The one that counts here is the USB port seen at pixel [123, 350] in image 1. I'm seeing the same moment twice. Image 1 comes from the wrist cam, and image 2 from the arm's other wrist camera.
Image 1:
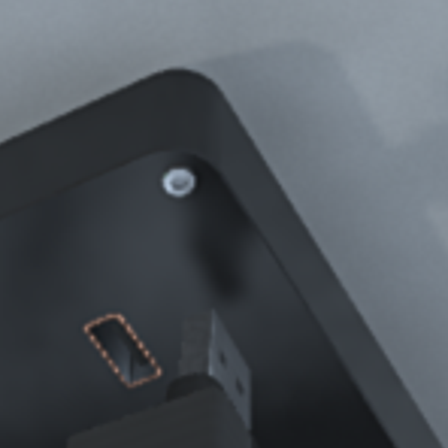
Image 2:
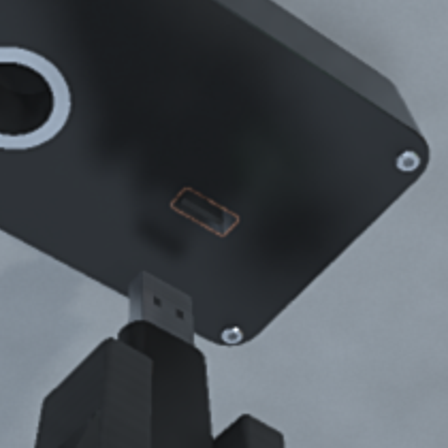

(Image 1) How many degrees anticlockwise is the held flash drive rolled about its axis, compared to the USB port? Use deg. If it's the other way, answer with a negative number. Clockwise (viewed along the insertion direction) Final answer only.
-3
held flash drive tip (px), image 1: [217, 344]

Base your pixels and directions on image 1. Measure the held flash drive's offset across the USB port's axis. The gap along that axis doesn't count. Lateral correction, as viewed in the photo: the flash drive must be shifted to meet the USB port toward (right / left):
Left

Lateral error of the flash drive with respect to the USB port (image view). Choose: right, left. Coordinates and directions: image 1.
Right
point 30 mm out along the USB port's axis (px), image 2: [213, 350]
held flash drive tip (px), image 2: [160, 289]
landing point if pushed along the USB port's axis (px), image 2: [160, 264]
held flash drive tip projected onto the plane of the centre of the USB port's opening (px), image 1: [217, 308]
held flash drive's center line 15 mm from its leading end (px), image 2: [162, 361]

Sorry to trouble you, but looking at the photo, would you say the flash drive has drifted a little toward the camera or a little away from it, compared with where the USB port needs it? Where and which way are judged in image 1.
toward

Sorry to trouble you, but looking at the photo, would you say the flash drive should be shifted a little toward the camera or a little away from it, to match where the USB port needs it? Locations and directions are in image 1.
away

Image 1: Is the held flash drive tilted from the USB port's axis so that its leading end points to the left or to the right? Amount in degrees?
2 deg right
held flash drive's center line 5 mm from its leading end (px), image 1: [215, 374]
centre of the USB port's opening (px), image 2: [204, 211]

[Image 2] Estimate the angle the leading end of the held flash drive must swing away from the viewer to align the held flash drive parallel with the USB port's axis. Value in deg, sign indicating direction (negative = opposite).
1
